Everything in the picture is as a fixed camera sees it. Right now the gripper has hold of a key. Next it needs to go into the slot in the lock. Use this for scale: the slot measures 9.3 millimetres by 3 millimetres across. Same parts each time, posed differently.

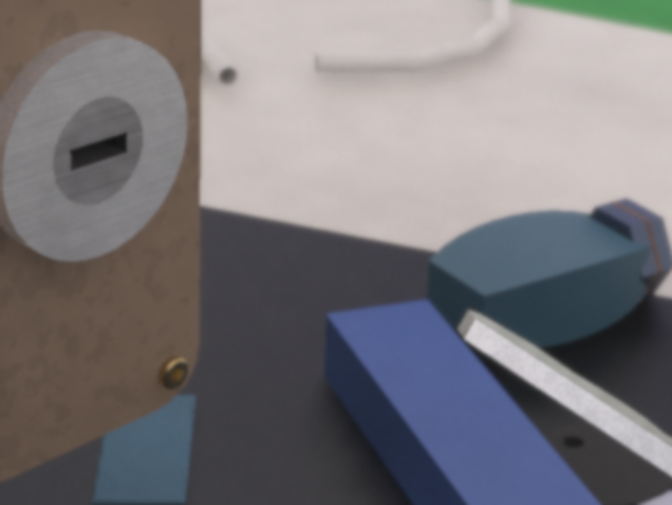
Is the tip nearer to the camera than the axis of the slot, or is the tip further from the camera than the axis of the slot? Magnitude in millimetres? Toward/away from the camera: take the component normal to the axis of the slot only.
4 mm nearer
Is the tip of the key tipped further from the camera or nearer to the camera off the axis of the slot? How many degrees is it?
5° nearer
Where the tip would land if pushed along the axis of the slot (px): (76, 141)

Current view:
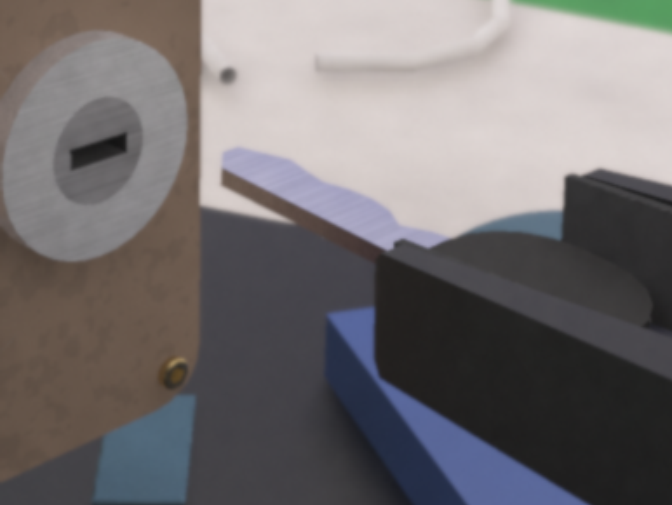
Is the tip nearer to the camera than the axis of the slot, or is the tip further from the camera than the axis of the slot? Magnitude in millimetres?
4 mm nearer
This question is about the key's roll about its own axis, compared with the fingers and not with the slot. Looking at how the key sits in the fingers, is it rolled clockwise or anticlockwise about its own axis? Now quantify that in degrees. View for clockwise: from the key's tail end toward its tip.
0°
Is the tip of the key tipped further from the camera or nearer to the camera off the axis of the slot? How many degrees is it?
4° nearer
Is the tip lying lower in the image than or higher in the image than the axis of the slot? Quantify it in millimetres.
6 mm higher
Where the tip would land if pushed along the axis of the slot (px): (97, 100)

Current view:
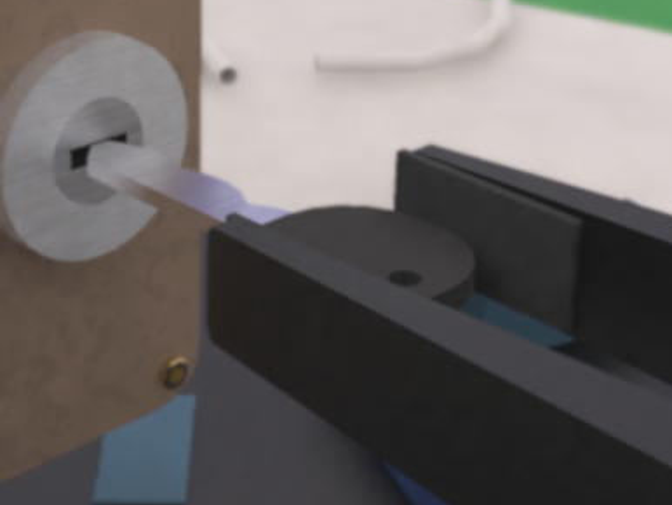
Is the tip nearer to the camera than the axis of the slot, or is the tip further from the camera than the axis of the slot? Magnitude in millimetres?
0 mm
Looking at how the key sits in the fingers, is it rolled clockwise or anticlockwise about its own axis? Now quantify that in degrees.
0°
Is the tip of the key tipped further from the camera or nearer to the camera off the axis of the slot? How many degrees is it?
0°
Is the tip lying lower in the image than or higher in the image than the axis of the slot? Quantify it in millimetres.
0 mm
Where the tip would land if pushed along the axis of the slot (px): (98, 151)

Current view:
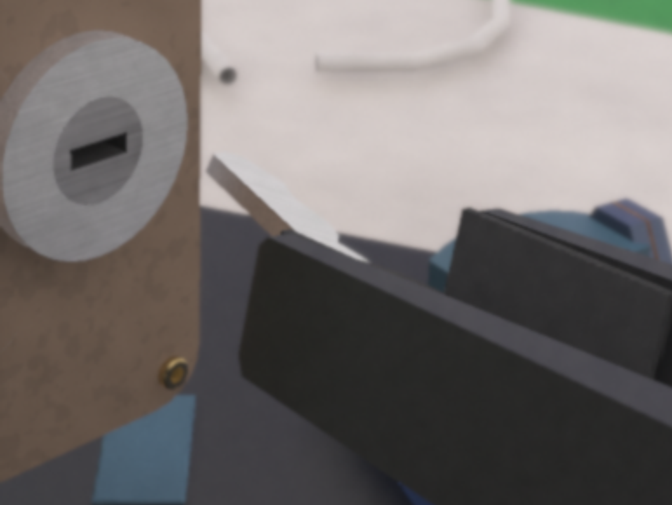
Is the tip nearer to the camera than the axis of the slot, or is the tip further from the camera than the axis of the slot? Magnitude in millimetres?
5 mm nearer
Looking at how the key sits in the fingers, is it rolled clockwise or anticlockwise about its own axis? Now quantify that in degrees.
12° clockwise
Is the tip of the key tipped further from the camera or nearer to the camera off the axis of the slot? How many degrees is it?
18° further
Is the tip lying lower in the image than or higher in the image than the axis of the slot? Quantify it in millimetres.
5 mm higher
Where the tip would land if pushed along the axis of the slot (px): (89, 101)

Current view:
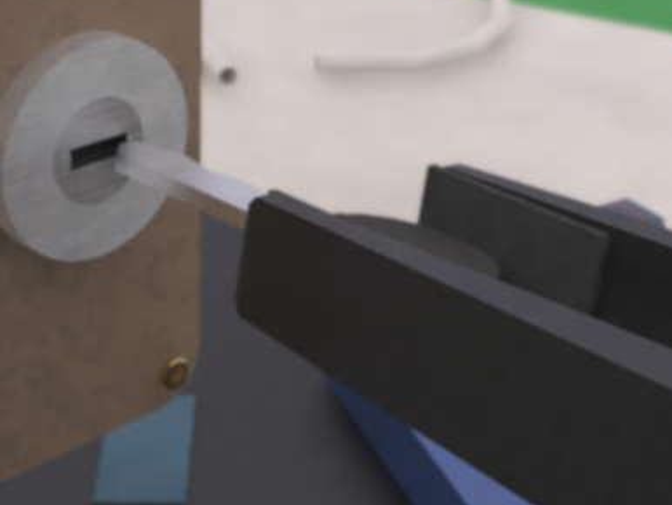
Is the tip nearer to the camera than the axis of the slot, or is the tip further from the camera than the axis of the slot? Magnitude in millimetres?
4 mm further
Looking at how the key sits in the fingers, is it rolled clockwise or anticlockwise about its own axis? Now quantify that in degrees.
0°
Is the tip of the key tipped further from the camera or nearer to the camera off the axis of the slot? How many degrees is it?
0°
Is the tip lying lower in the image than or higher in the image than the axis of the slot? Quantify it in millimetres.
1 mm higher
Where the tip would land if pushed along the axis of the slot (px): (125, 150)

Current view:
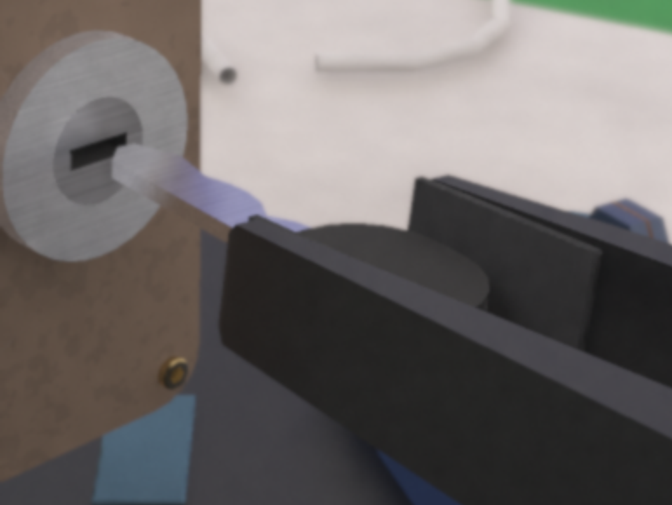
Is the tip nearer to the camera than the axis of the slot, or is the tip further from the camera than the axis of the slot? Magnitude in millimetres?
2 mm further
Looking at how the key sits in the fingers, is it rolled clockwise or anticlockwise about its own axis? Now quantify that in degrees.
5° anticlockwise
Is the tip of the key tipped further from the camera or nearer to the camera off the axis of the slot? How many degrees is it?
2° further
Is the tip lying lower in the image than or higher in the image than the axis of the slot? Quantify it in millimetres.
1 mm higher
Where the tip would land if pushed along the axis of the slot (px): (110, 147)

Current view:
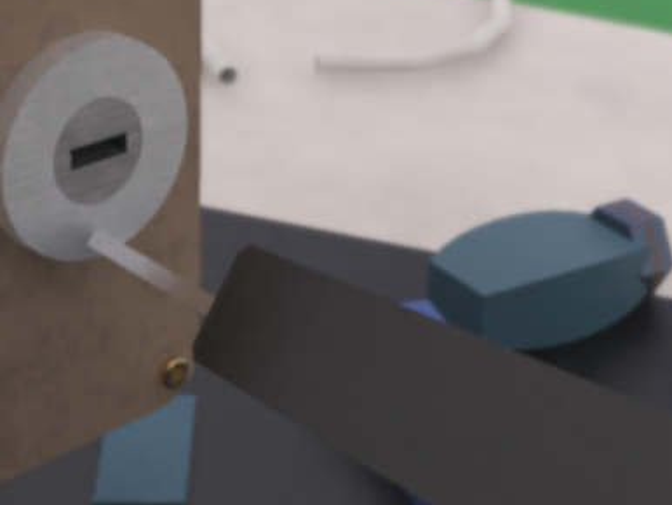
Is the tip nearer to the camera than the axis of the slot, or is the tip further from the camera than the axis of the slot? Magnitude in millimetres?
7 mm further
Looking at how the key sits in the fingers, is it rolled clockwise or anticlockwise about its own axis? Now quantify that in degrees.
5° clockwise
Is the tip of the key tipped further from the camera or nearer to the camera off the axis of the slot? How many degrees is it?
3° further
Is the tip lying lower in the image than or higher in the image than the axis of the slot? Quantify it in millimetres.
11 mm lower
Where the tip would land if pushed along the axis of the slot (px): (98, 240)

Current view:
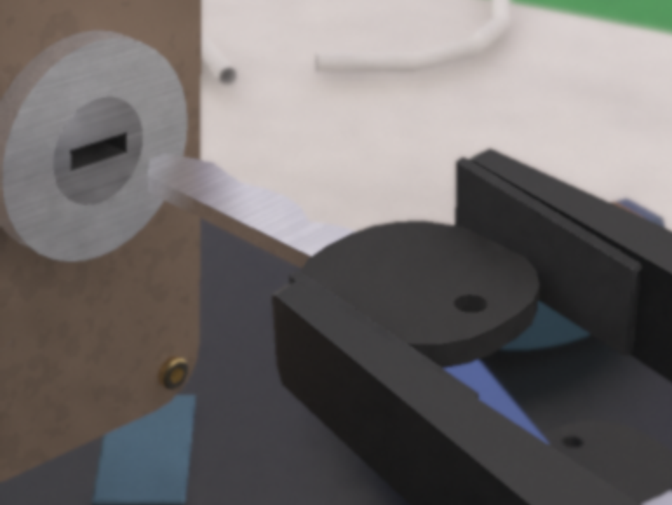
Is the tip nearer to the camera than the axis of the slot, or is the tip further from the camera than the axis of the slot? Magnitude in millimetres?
5 mm further
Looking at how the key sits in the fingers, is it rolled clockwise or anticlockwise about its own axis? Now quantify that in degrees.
10° clockwise
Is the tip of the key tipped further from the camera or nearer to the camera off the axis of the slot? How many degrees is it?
1° nearer
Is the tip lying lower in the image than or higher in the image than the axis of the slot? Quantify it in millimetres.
2 mm higher
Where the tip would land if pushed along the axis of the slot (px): (127, 150)
